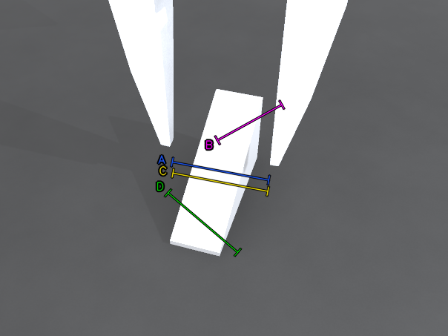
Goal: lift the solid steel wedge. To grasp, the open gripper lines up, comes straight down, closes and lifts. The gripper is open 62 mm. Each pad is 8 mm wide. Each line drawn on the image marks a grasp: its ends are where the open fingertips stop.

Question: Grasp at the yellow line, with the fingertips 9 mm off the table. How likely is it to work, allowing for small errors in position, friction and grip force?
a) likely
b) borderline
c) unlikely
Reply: a
